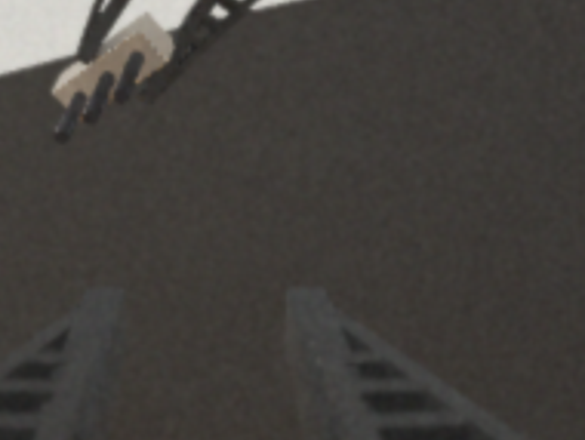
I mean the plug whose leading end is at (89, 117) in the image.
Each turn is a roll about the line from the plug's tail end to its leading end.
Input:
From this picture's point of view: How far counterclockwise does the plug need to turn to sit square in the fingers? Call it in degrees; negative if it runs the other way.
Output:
15
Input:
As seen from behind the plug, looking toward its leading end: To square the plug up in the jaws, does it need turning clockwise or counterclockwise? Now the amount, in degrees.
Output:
clockwise, 15 degrees
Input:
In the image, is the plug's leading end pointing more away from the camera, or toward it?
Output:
toward
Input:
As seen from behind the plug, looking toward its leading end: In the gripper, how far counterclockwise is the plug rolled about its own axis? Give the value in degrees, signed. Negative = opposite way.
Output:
15
